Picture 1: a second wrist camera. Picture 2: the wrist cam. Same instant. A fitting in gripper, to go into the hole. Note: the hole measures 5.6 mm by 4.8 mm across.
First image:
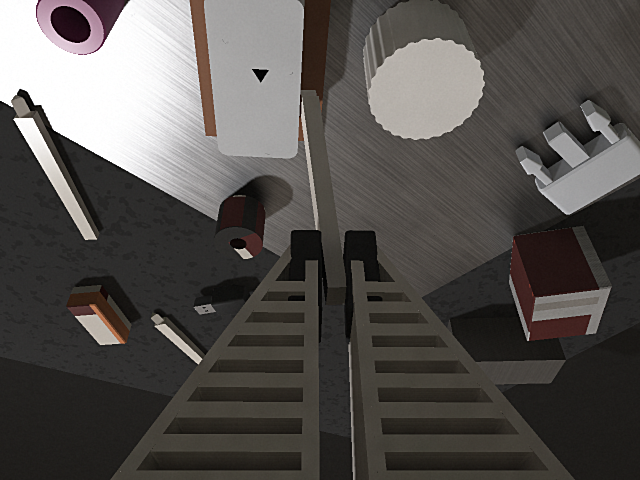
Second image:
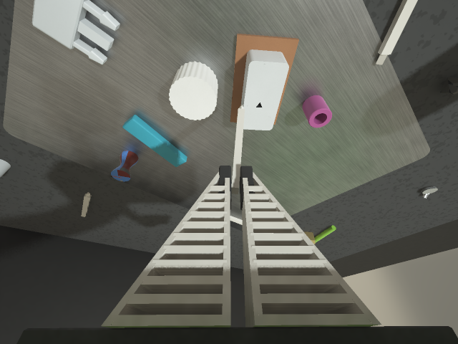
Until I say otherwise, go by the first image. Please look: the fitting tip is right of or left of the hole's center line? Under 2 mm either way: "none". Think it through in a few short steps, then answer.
Tip at (307, 93), hole at (260, 73)
Gap along the axis ≈ 6.7 mm
Pushed straight in, it lands at (308, 81)
Its miss has a component of 48.0 px right
Scale that way ≈ 3.13 px/mm
Offset = 48.0 / 3.13 = 15.3 mm
Answer: right

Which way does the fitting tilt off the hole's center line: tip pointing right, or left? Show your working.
Tip at (307, 93)
50 mm back along its center line: (322, 200)
If it were straight, that would be at (305, 204)
The difference has a component of 16.4 px right
At about 4.01 px/mm, that's 16.4 / 4.01 = 4.1 mm
Its rear end leans asin(4.1 / 50) = 5° that way, so its tip points left
Answer: left

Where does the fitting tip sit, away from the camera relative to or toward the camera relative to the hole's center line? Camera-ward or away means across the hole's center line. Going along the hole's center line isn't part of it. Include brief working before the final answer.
The first image: tip at (307, 93), hole at (260, 73)
The second image: tip at (241, 107), hole at (259, 105)
Let g be the gap along the axis, d the offset away from the first image's camera, and s the offset to the right in the first image
s ≈ 15.3 mm
In the first image it looks 3.1 mm out along the axis: 0.51 g + 0.85 d - 0.07 s = 3.1
In the second image it looks -2.2 mm out along the axis: 0.52 g - 0.79 d - 0.32 s = -2.2
Solving: g = 6.6 mm, d = 0.9 mm
Answer: away

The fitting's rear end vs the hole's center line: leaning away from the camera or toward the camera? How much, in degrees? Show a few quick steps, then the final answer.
If it were straight, the fitting would be seen about 32° from end-on
It's seen about 31° from end-on
Its rear end leans 32 - 31 = 1° toward the camera, so its tip points away from the camera
Answer: toward, 1 degree

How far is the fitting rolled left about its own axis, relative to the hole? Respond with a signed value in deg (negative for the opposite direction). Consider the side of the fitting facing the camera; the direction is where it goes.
0
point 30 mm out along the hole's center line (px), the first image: (252, 130)
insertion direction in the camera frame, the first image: [-0.01, -0.75, 0.67]
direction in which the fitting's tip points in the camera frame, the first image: [-0.09, -0.73, 0.68]
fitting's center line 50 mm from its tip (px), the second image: (237, 151)
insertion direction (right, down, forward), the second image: [-0.01, -0.75, 0.67]
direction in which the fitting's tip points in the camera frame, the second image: [0.08, -0.76, 0.65]
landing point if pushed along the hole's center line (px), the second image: (241, 102)

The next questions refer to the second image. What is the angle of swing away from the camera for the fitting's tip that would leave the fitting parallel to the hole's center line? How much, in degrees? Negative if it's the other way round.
0
